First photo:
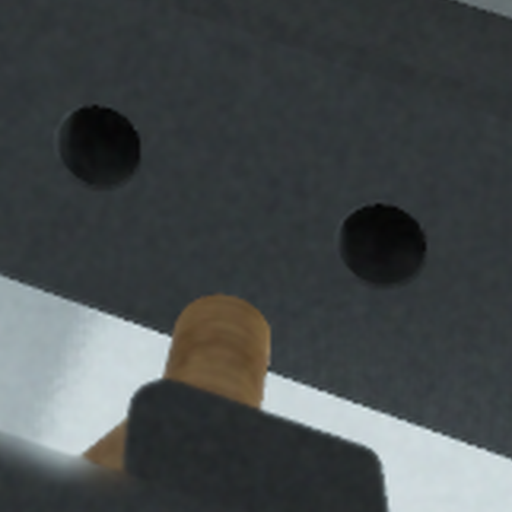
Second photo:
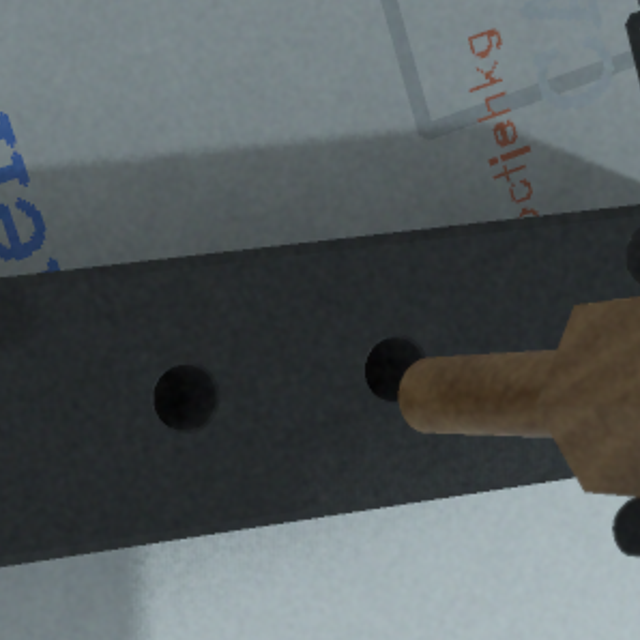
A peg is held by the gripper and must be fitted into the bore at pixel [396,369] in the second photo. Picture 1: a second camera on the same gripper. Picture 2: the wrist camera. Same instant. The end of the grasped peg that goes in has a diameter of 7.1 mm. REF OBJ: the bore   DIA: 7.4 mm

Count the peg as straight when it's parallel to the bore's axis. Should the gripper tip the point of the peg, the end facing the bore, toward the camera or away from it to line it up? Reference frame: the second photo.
Away from it

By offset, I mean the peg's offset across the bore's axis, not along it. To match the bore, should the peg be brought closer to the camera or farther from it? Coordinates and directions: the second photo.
Farther

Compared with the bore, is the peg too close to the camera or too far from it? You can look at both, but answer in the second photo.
Too close

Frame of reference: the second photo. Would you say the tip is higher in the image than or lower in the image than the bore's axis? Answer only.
lower
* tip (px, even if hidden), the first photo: (223, 331)
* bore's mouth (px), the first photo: (381, 246)
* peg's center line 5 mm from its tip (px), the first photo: (216, 366)
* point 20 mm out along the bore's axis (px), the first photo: (349, 357)
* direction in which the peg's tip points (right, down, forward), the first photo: [0.11, -0.39, 0.92]
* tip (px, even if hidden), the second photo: (423, 395)
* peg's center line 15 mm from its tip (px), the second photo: (551, 393)
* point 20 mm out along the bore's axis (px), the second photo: (514, 363)
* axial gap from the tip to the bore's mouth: 19.3 mm
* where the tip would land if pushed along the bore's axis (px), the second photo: (322, 396)
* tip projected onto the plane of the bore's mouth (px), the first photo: (270, 228)
